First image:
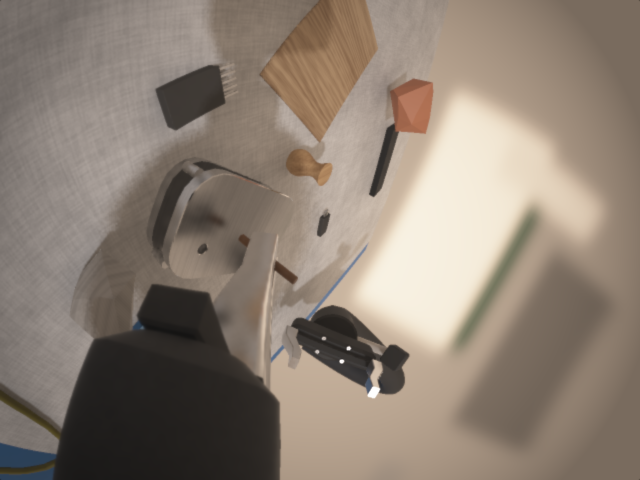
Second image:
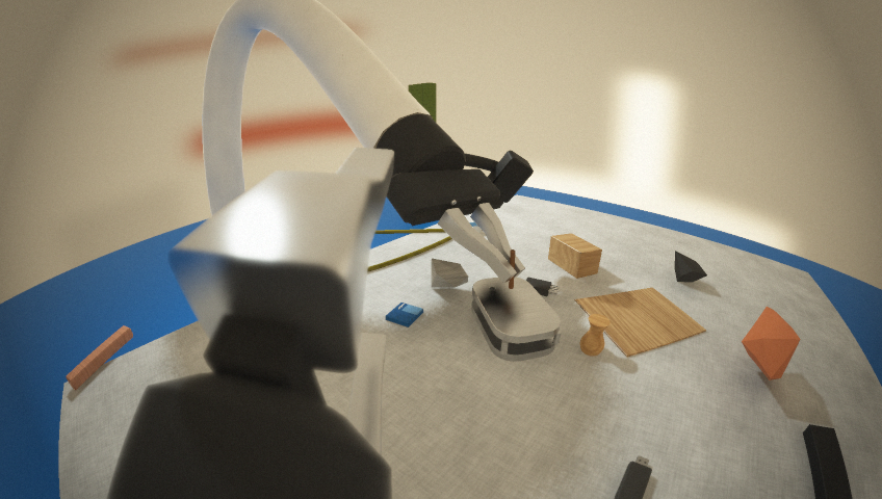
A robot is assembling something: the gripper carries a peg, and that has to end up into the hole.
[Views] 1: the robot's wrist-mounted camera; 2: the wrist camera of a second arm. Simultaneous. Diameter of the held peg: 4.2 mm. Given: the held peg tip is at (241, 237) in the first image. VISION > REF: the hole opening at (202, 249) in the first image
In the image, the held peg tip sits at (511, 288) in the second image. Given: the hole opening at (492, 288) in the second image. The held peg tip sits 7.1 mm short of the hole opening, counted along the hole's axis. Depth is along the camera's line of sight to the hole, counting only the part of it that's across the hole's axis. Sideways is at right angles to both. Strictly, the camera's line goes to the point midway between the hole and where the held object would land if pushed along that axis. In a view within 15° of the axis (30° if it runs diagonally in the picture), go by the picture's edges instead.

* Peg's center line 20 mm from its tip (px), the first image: (270, 261)
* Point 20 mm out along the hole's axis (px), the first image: (229, 272)
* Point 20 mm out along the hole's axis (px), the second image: (493, 267)
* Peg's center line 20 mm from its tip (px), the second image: (512, 267)
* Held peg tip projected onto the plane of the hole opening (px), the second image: (510, 295)
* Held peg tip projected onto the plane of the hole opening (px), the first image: (231, 230)

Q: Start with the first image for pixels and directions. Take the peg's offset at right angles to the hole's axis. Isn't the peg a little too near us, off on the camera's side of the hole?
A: No

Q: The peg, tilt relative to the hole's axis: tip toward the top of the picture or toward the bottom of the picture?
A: Up

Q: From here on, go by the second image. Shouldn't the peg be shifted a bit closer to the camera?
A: No
